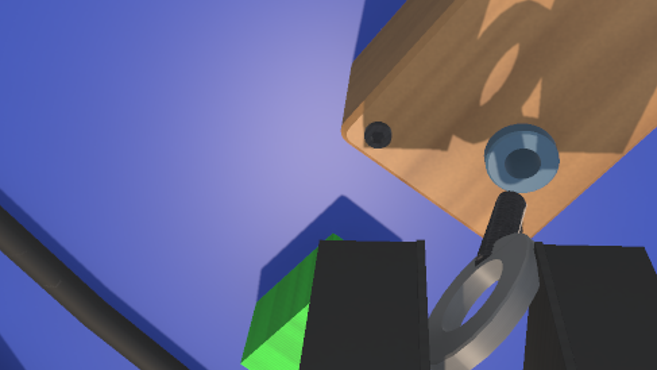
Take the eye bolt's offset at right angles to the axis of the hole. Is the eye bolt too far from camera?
Yes
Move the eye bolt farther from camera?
No
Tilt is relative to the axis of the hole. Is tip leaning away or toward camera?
away
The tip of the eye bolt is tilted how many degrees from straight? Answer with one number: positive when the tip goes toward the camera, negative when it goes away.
-5°
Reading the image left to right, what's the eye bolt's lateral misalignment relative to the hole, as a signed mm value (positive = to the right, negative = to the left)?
-3.2 mm
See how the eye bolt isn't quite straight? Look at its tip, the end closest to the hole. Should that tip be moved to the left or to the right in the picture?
Left
